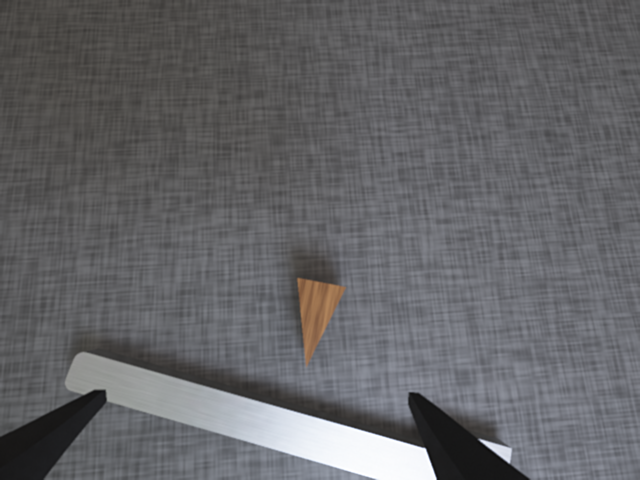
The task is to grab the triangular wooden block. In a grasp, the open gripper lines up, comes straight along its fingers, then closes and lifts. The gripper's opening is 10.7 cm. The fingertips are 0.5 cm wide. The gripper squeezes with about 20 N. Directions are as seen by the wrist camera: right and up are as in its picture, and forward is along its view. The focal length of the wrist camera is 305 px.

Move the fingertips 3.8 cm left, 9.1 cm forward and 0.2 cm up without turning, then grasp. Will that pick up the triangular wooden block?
No

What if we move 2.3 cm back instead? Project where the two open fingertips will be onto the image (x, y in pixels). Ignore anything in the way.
(47, 437) and (431, 439)

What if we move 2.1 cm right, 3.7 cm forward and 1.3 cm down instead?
(205, 383) and (429, 385)

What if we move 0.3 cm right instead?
(114, 394) and (416, 397)

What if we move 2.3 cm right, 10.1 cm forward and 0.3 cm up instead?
(244, 315) and (399, 318)
